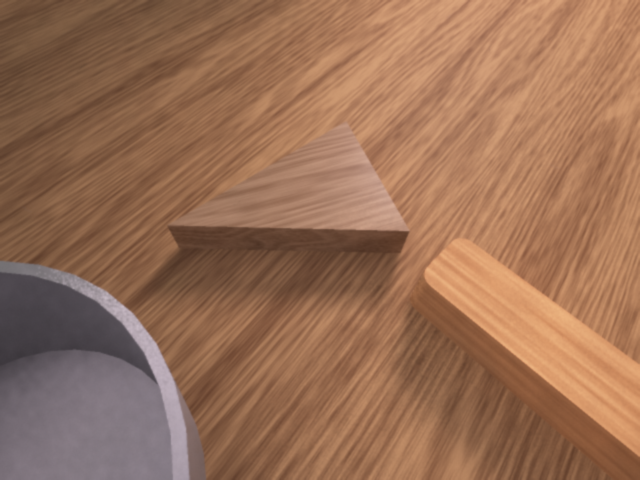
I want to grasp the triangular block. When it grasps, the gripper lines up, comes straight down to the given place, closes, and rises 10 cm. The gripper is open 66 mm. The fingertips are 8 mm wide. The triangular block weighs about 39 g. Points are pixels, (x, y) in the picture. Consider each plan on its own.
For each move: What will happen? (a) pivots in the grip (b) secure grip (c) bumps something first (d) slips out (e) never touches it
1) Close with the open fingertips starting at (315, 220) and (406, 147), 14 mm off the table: c
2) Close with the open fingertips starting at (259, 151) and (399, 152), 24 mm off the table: e
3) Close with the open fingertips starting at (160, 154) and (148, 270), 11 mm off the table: e
